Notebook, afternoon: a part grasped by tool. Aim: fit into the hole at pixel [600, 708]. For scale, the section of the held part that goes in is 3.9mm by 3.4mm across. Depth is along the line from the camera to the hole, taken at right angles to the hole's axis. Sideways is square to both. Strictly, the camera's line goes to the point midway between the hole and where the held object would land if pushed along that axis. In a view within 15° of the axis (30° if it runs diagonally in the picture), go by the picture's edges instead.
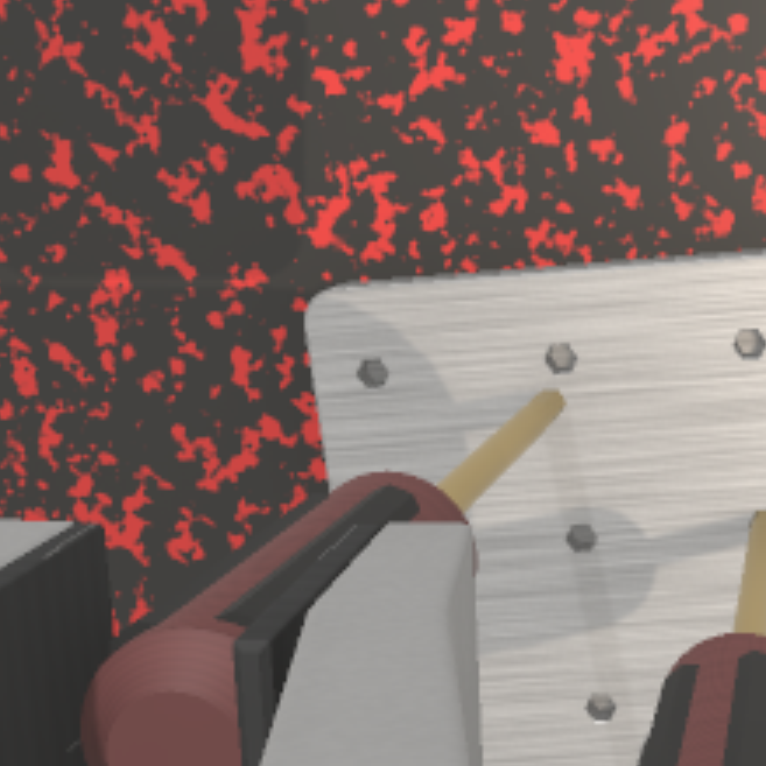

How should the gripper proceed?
Twist the part 5 degrees anticlockwise, as seen from its back end. Move the part 24 mm to the right and 34 mm further from the camera. Then guide it straight in.
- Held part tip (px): (551, 402)
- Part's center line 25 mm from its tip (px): (510, 442)
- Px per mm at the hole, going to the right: 7.5
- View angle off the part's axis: 15 degrees
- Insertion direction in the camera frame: [0.02, -0.26, 0.97]
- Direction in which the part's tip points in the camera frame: [0.06, -0.26, 0.96]
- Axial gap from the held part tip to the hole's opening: 0 mm
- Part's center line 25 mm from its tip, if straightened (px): (517, 441)
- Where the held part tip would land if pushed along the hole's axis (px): (551, 401)
